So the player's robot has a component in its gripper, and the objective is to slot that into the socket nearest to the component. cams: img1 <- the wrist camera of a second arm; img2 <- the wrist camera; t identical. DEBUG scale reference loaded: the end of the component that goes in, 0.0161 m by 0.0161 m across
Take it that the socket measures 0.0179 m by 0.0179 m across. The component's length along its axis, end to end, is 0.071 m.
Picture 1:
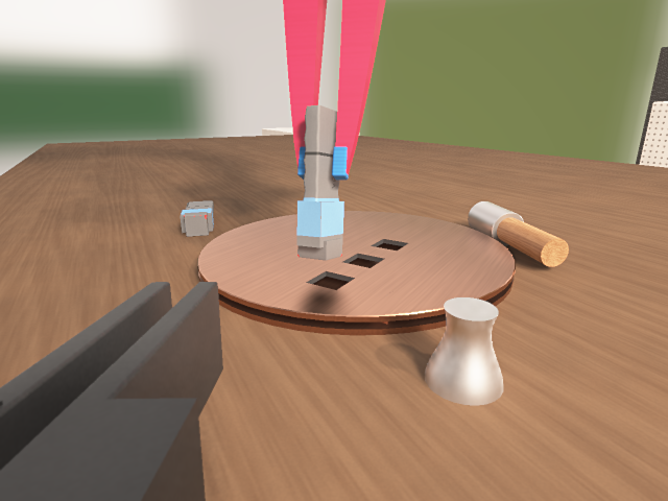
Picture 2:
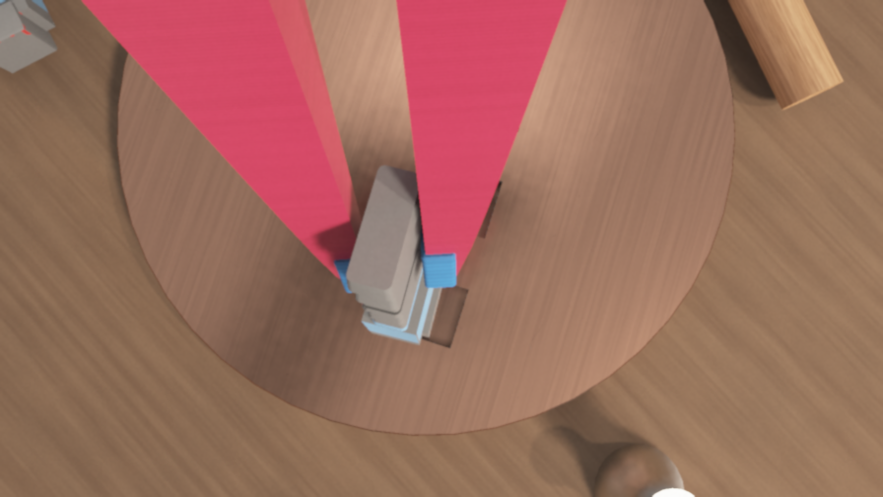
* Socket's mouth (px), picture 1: [330, 280]
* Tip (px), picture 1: [320, 256]
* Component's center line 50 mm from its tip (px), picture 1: [322, 154]
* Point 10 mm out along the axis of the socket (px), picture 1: [330, 261]
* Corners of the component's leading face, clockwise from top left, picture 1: [298, 257], [315, 253], [341, 256], [325, 260]
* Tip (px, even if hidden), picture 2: [408, 302]
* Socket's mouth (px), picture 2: [430, 309]
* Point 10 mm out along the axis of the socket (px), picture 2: [430, 310]
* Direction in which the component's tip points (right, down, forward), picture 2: [0.00, 0.26, 0.97]
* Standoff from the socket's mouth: 11.0 mm
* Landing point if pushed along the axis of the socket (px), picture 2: [409, 301]
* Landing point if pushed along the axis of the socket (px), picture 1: [320, 277]
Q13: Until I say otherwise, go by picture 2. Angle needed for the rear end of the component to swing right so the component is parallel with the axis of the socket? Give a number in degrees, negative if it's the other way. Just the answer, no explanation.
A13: 1
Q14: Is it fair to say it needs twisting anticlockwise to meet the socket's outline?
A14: No
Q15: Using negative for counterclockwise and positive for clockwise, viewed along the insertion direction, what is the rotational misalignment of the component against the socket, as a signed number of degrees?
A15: -3°
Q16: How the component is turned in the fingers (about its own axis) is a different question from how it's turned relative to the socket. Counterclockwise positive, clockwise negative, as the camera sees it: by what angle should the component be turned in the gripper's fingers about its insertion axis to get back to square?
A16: 18°
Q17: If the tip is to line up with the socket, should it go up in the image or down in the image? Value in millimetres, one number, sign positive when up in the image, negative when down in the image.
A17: -2.3
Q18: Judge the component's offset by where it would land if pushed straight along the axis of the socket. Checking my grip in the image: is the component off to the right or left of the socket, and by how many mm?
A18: Left, 6.0 mm
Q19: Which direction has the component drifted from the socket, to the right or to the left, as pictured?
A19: It has drifted to the left.
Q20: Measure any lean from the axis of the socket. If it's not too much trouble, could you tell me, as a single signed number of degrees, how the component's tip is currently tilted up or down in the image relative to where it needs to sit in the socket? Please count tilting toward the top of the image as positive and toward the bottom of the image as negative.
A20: -11°
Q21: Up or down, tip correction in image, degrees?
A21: Up 11°
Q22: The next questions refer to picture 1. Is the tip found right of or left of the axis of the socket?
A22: Left
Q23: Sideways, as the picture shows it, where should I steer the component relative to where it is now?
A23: Further right
